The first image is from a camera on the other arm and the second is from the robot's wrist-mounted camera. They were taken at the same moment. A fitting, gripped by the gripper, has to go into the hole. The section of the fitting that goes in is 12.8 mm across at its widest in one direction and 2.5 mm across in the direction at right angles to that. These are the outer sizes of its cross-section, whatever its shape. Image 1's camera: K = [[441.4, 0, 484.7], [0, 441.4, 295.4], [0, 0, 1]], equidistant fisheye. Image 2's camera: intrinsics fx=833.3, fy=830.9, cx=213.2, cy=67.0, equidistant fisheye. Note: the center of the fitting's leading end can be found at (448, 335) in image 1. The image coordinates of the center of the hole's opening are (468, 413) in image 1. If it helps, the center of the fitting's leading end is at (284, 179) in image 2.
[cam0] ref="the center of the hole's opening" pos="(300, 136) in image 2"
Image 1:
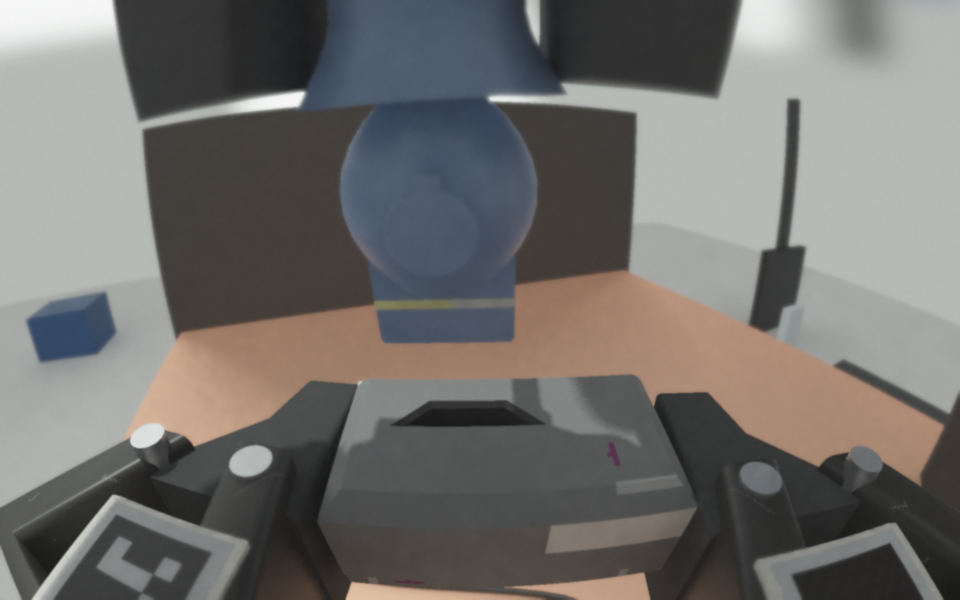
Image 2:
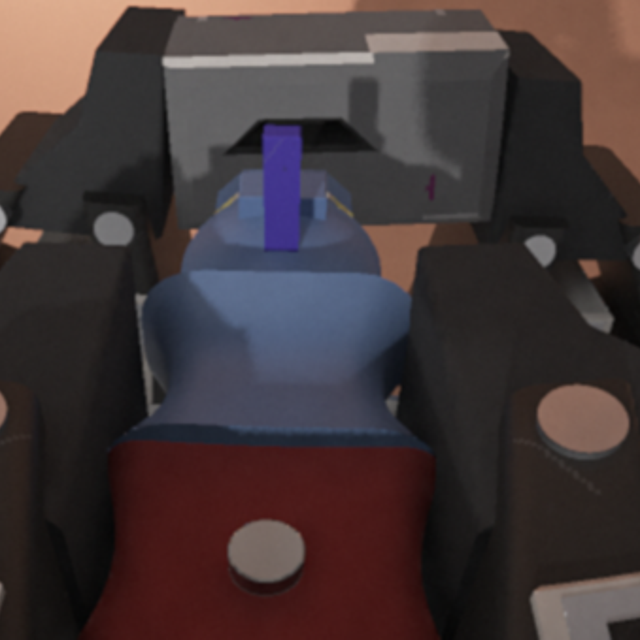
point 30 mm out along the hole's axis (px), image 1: (462, 123)
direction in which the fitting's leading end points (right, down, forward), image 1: [0.02, 0.87, 0.50]
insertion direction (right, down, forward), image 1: [0.00, 0.89, 0.46]
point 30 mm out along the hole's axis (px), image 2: (309, 315)
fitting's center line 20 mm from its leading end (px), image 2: (279, 319)
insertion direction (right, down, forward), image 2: [0.07, -0.38, 0.92]
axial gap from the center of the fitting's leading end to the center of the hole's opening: 9.9 mm
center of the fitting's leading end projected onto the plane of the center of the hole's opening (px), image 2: (283, 133)
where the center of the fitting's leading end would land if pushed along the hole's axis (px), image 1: (452, 411)
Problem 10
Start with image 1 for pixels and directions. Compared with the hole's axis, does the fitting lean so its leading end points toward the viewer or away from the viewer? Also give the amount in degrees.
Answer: 2° away
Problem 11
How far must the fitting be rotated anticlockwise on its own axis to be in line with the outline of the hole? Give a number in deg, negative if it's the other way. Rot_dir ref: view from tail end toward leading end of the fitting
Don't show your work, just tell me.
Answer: 1
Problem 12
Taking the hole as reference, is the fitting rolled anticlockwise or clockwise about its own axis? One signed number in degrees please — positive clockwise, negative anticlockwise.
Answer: 1
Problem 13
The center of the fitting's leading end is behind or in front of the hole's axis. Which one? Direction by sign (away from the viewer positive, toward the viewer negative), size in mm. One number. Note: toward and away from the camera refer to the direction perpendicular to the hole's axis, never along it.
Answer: 0.5
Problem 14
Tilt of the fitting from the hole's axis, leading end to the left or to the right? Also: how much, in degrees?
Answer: 2° right
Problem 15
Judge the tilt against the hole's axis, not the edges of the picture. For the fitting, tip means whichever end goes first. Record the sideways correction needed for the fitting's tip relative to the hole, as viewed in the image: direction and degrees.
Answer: Left, 2°
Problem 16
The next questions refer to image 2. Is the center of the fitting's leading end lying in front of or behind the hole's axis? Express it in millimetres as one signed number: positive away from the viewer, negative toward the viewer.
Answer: -0.4
